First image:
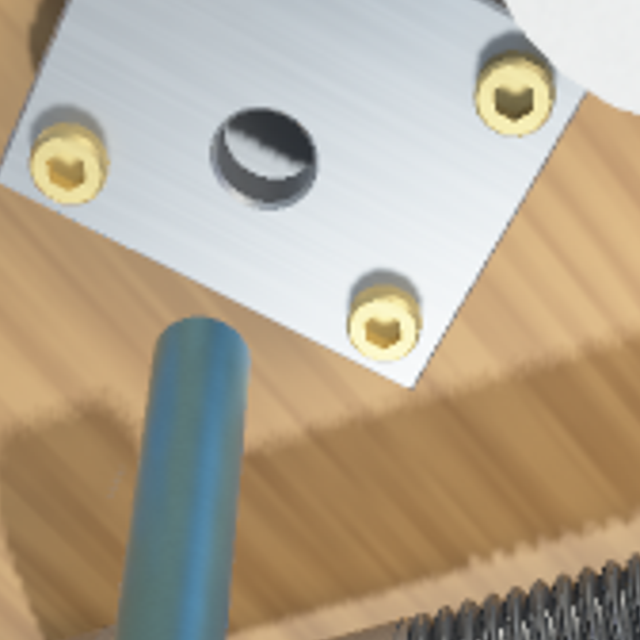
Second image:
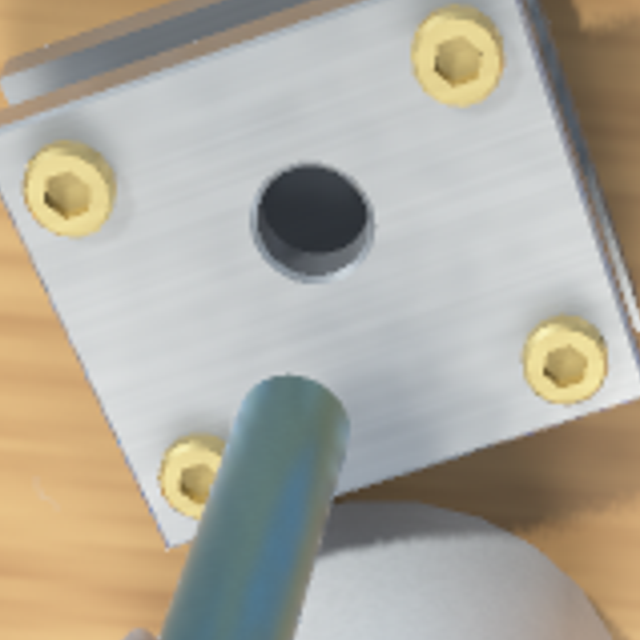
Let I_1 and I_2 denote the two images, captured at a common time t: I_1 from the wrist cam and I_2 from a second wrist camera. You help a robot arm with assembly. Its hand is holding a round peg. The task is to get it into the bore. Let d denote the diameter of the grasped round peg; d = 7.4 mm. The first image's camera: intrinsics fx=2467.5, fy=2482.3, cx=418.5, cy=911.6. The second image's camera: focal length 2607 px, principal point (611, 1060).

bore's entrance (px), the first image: (264, 159)
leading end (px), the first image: (201, 359)
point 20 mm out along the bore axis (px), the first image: (229, 274)
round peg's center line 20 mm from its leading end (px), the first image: (183, 518)
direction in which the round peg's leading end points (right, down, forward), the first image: [0.00, -0.71, 0.71]
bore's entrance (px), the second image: (312, 224)
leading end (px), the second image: (294, 427)
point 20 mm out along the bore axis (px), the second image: (298, 327)
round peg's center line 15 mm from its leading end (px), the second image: (258, 540)
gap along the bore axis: 34.7 mm
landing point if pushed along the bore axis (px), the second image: (319, 233)
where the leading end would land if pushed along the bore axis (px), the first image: (266, 149)
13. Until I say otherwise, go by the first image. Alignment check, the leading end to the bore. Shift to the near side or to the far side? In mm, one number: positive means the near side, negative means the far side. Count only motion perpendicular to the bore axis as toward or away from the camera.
-0.9
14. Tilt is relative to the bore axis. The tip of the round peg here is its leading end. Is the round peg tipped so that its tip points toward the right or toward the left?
Its tip points toward the left.
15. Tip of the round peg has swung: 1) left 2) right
1
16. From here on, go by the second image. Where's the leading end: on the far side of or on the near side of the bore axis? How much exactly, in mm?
far side, 0.7 mm
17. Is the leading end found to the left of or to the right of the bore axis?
right
